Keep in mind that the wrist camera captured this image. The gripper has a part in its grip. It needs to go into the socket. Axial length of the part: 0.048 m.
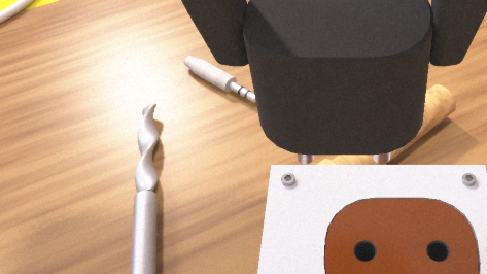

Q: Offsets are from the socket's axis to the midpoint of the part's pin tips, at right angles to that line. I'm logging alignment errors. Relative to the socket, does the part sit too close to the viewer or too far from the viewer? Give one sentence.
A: It sits too far from the viewer.
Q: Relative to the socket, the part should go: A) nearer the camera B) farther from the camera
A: A
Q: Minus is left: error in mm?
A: -15.3 mm
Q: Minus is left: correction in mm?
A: 15.3 mm
